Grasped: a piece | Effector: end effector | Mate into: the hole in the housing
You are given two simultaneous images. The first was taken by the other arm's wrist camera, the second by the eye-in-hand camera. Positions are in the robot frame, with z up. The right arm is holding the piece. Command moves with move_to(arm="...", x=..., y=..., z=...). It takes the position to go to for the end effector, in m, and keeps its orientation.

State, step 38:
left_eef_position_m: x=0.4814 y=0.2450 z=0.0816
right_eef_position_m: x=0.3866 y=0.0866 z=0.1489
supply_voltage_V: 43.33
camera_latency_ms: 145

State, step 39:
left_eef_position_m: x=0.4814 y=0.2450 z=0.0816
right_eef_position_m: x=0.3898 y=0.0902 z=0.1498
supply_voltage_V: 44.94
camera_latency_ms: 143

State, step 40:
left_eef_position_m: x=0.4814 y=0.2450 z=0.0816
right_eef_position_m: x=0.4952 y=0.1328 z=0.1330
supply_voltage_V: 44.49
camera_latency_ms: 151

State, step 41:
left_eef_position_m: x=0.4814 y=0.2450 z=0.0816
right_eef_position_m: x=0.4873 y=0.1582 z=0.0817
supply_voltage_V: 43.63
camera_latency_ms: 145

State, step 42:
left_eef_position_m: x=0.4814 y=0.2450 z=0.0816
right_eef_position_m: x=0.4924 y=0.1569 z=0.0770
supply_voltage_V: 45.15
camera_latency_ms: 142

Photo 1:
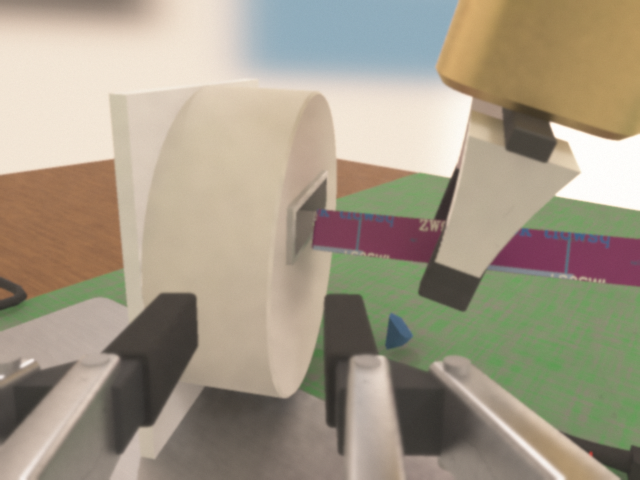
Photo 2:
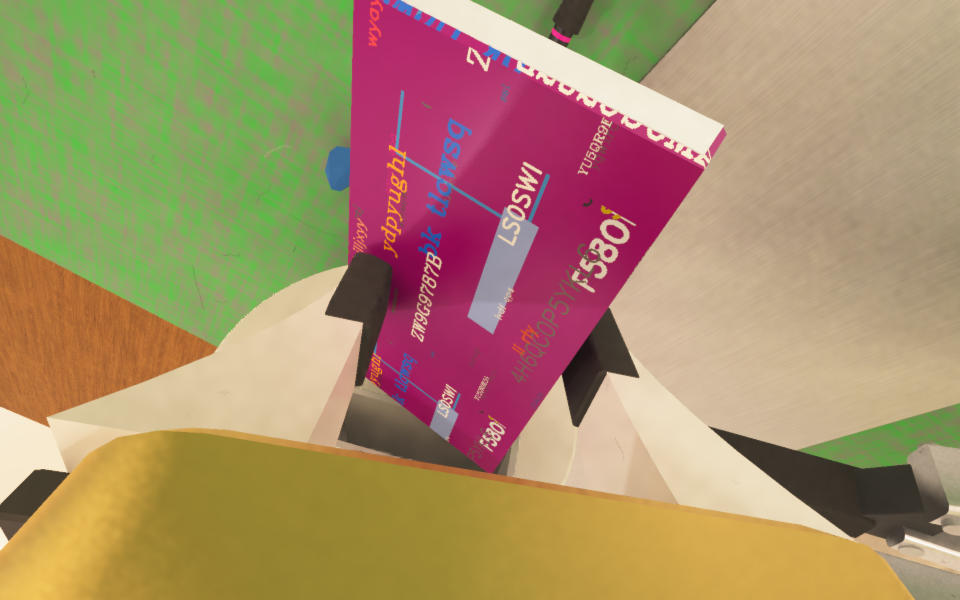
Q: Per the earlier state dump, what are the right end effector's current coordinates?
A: x=0.4924 y=0.1569 z=0.0770
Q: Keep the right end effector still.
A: move_to(arm="right", x=0.4924, y=0.1569, z=0.0770)
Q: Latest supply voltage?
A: 45.15 V
